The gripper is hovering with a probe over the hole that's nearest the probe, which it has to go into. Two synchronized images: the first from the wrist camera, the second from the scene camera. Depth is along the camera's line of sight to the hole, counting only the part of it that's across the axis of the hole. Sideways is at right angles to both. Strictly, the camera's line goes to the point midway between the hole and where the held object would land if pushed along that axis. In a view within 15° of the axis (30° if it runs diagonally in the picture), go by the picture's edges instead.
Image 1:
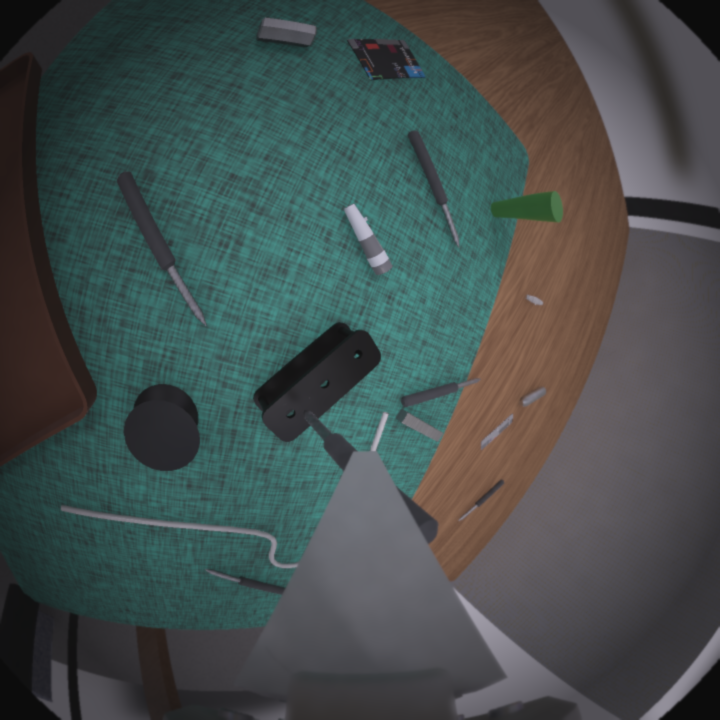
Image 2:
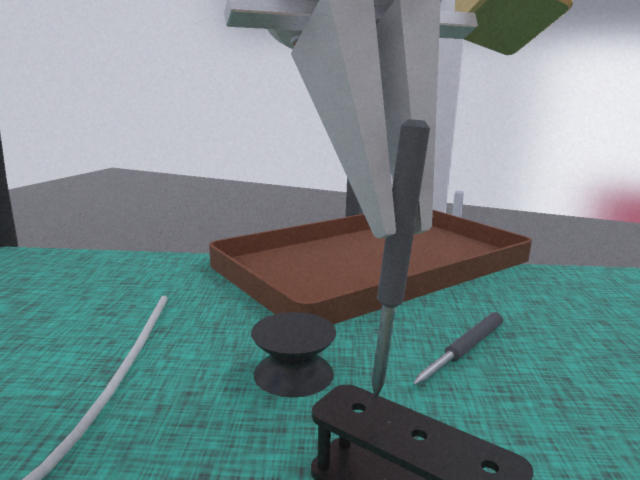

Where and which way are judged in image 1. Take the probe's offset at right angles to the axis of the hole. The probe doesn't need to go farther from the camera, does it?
Yes, it does.
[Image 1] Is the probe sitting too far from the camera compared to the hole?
No
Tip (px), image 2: (375, 399)
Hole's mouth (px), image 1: (290, 413)
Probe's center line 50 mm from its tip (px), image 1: (344, 454)
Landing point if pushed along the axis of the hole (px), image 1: (299, 405)
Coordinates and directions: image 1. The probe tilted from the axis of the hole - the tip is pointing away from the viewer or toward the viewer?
Away
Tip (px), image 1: (304, 410)
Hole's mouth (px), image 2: (358, 407)
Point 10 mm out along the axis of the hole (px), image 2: (359, 385)
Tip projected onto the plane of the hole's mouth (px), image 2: (374, 414)
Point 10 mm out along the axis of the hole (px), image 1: (296, 421)
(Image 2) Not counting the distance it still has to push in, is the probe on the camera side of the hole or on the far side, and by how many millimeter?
On the camera side, 3 mm.
